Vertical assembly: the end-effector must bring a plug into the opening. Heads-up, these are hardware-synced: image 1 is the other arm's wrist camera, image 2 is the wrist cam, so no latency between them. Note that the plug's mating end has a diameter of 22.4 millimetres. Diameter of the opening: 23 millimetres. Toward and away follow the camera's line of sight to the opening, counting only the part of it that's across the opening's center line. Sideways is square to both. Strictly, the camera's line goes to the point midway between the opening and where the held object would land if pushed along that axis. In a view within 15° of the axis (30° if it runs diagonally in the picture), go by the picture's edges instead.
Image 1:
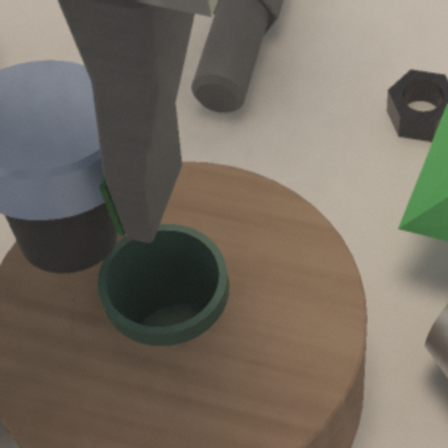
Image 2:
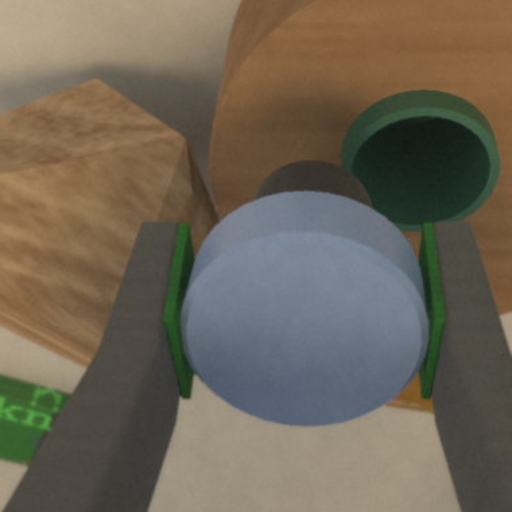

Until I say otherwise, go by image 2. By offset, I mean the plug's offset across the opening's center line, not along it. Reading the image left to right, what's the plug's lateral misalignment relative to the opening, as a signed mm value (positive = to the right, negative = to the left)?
-18 mm
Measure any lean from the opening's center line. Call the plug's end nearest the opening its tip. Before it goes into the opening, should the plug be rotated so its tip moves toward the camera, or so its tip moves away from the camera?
It should be rotated so its tip moves toward the camera.
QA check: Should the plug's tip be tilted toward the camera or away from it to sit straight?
The tip should be tilted 10° toward the camera.
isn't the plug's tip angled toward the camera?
no
